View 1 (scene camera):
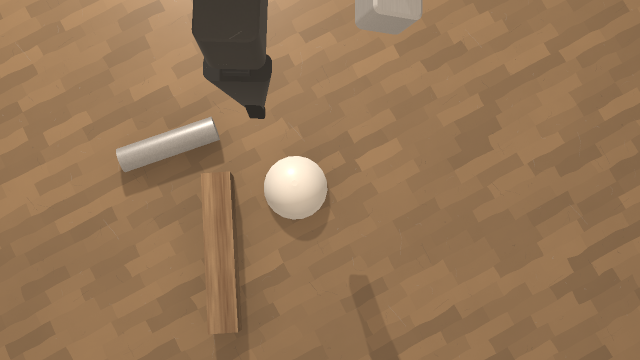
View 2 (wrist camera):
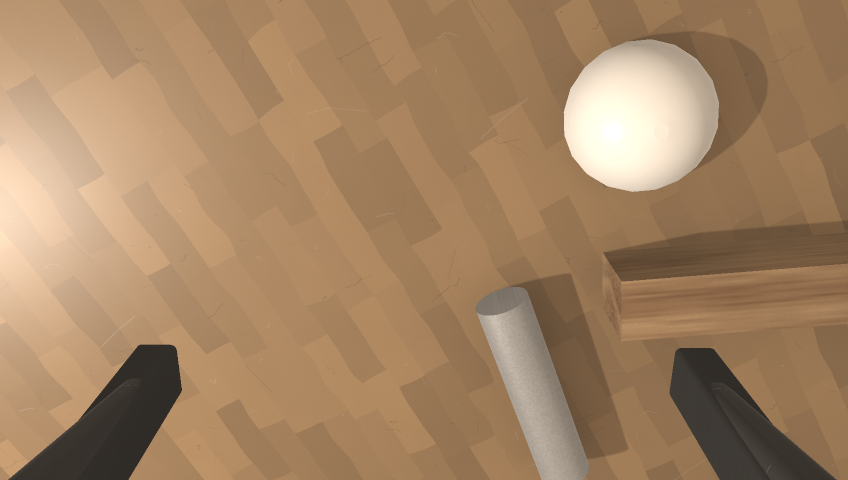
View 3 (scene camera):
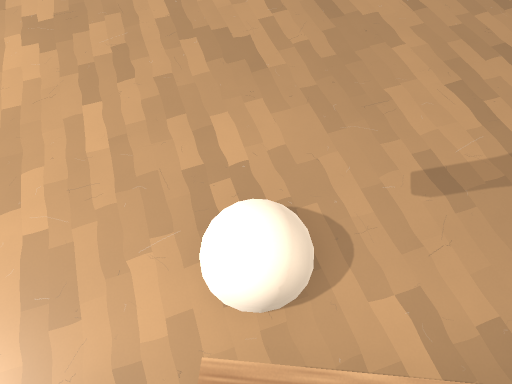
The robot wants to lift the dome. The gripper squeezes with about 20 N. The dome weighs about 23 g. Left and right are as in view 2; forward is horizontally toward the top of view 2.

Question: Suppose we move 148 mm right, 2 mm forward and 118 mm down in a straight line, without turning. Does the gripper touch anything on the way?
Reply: No.
